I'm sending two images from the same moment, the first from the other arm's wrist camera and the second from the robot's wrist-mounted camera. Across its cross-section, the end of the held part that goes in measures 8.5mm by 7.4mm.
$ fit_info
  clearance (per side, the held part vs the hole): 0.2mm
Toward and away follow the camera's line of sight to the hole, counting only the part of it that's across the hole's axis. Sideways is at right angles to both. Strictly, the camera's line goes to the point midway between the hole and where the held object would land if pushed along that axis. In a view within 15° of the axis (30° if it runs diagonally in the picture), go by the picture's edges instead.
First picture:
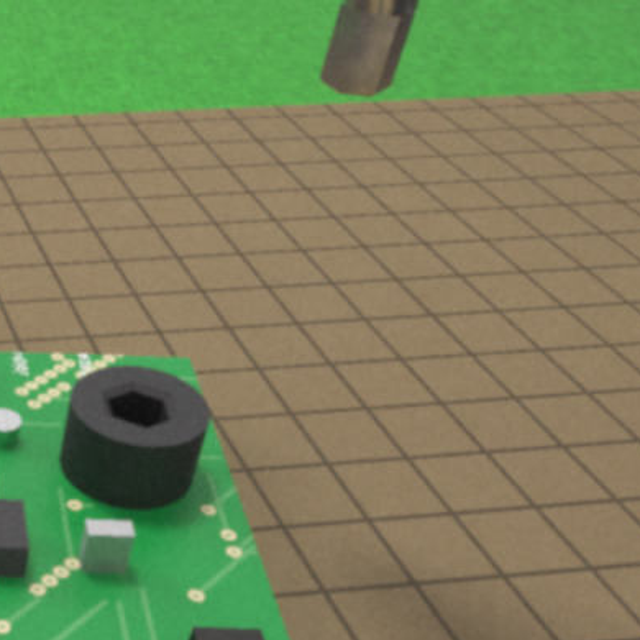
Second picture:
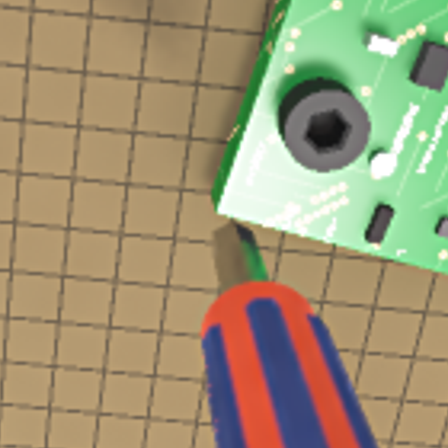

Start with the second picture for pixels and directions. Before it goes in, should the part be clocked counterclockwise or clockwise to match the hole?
clockwise
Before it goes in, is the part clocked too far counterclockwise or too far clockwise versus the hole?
counterclockwise
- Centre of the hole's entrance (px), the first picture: (139, 404)
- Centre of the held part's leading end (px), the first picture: (353, 86)
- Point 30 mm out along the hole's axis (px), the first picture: (184, 205)
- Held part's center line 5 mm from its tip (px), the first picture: (366, 46)
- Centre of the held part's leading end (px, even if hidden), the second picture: (232, 240)
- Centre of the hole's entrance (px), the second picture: (327, 132)
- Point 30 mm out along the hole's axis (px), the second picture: (360, 179)
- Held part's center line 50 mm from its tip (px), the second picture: (274, 386)
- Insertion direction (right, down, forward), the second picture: [0.02, -0.37, 0.93]
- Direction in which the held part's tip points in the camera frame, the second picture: [0.02, -0.37, 0.93]
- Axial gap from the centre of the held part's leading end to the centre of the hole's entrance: 39.6 mm
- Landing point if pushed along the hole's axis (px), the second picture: (211, 168)
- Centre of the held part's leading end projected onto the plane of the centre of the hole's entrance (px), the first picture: (272, 348)
